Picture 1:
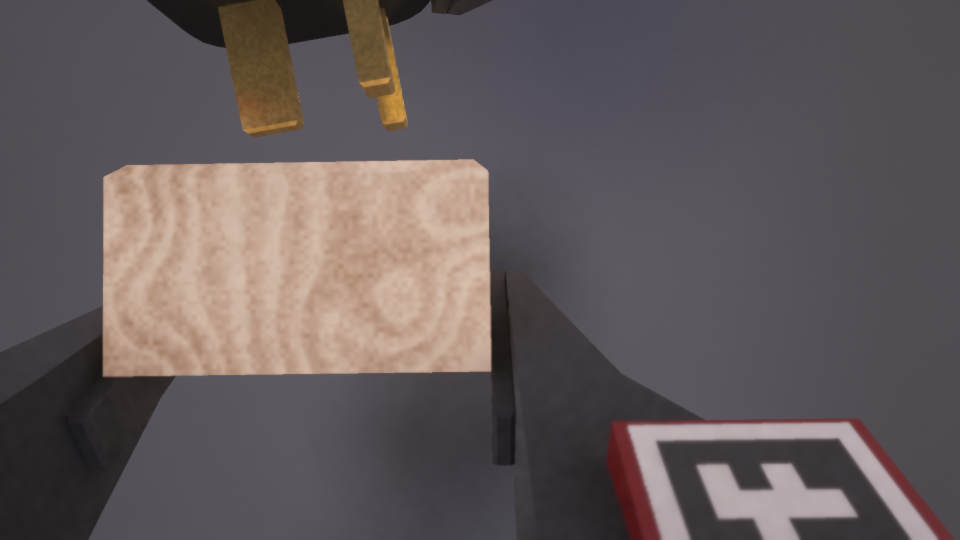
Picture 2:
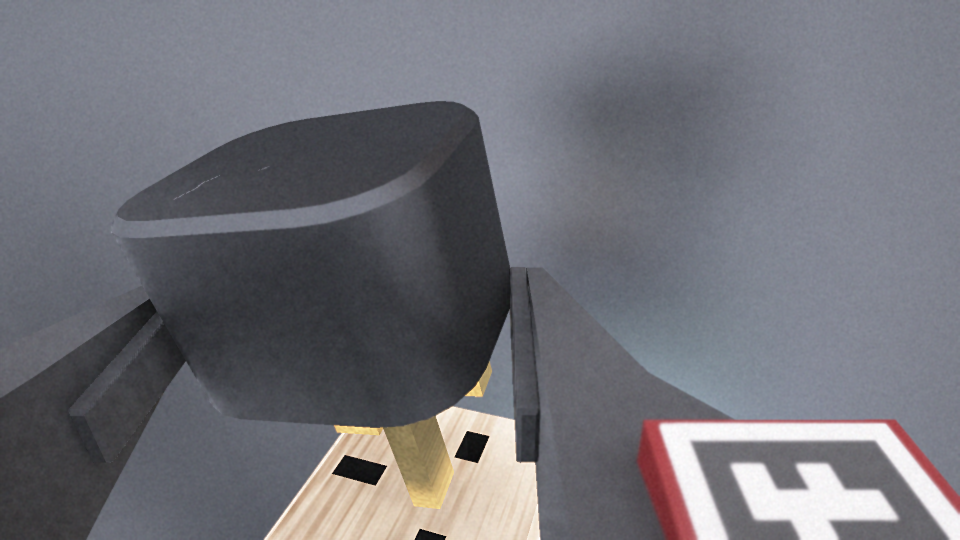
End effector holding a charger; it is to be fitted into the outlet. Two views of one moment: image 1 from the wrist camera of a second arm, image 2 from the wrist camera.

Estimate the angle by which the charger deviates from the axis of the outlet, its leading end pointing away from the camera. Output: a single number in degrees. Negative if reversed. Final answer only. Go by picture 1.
1.0
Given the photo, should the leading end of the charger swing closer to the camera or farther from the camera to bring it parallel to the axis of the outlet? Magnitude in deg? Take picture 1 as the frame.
closer, 1.0°
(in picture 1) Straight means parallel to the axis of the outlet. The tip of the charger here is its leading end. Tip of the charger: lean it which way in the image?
Left
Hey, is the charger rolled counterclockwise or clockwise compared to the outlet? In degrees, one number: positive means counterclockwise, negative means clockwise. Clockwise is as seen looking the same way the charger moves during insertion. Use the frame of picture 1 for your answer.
2.6
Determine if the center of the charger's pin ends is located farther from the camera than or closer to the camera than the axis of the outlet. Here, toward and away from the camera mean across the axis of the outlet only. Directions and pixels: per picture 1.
farther
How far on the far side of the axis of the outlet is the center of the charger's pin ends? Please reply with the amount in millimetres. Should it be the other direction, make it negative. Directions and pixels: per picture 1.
1
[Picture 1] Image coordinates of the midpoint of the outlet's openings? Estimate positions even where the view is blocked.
(313, 192)
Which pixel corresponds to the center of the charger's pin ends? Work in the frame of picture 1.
(325, 122)
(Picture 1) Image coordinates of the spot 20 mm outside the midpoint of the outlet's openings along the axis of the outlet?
(312, 57)
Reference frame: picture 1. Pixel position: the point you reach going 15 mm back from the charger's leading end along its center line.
(305, 21)
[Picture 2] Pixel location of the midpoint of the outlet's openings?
(398, 480)
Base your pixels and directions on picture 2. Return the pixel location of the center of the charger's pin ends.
(404, 429)
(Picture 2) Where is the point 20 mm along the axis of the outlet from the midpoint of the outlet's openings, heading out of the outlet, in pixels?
(387, 390)
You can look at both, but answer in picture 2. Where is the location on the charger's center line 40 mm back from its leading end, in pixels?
(322, 209)
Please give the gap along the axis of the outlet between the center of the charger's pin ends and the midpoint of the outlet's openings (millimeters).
11 mm
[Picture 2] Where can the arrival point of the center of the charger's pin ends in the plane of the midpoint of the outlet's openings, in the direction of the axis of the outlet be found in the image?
(409, 475)
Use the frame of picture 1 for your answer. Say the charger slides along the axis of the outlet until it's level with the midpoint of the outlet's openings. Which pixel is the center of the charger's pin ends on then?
(325, 194)
